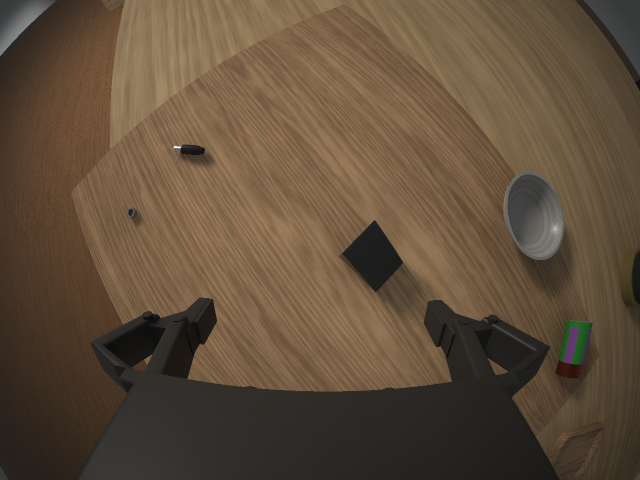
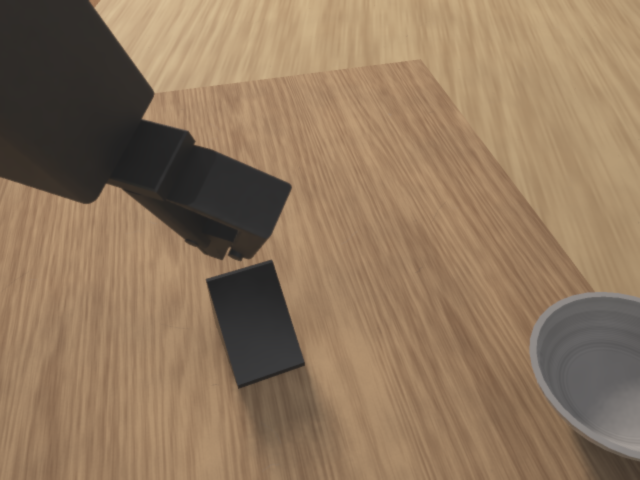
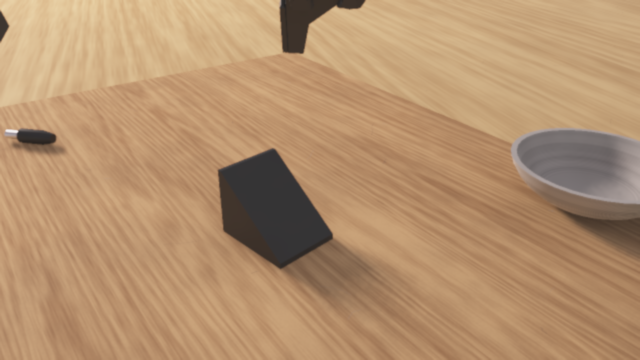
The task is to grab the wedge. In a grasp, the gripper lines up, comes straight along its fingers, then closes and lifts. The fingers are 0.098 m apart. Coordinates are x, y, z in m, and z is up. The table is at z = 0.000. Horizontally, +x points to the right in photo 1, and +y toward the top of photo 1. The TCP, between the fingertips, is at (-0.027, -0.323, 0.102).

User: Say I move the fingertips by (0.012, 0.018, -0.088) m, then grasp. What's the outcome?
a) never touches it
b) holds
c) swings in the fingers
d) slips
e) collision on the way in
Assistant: d
